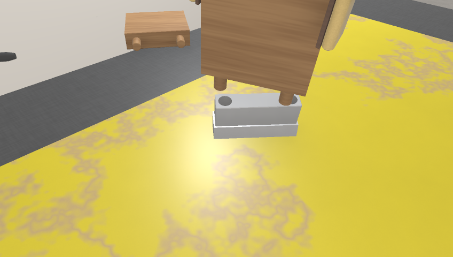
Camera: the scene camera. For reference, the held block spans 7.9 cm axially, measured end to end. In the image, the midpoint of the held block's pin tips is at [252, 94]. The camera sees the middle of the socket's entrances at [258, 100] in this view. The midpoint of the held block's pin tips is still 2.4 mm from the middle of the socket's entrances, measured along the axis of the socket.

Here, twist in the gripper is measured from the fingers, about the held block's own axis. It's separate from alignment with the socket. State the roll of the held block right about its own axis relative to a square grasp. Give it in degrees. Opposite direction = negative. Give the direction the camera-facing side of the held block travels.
14.0
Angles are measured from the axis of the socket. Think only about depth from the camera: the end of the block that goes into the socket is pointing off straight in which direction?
Toward the camera
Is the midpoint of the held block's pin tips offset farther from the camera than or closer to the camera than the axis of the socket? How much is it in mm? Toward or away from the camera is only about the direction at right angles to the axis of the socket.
2 mm farther
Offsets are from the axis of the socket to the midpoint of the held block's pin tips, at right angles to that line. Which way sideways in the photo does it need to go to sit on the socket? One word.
right
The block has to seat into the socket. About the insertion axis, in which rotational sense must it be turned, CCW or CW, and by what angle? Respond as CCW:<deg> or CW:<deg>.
CCW:19.9
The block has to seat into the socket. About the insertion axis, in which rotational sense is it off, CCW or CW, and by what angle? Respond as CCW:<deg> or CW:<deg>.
CW:19.9
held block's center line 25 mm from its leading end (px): [256, 64]
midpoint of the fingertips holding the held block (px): [262, 16]
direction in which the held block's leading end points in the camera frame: [-0.06, 0.67, 0.74]
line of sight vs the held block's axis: 49.0°
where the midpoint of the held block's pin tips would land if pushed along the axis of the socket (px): [251, 96]
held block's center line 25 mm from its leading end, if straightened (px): [256, 66]
